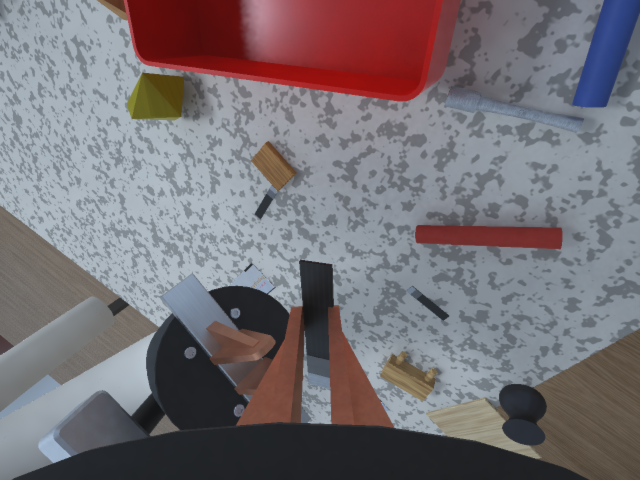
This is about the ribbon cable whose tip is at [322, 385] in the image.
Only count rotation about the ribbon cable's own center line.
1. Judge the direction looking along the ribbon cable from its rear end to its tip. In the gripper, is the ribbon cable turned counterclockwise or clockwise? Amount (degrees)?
19.2 deg clockwise

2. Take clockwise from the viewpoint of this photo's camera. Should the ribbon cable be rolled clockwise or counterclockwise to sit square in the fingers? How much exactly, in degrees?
19.2 deg counterclockwise

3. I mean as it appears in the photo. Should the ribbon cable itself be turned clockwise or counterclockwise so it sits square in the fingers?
Counterclockwise
